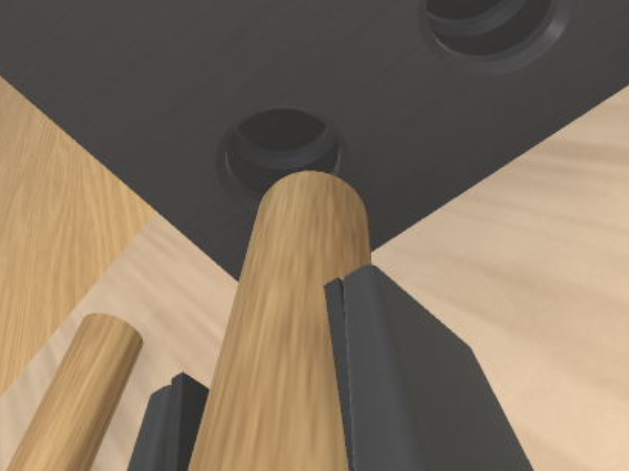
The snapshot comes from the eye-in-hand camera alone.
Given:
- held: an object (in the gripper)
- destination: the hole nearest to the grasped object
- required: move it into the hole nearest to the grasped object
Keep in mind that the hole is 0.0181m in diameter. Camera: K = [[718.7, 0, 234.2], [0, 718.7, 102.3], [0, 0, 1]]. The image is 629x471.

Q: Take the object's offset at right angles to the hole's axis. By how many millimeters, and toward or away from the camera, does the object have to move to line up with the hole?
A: 7.9 mm toward the camera.

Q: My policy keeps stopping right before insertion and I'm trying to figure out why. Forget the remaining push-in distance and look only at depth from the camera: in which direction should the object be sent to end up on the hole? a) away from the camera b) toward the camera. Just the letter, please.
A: b

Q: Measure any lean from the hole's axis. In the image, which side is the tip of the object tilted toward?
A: Right

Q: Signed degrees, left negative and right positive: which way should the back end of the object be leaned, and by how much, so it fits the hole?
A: +4°

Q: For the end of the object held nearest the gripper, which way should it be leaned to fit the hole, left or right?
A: right

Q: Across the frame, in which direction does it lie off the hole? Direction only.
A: right

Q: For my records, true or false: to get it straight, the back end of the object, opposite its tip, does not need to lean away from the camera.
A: False

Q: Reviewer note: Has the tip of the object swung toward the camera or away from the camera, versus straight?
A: The tip has swung 13° away from the camera.

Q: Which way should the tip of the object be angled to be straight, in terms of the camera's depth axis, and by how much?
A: Toward the camera, 13°
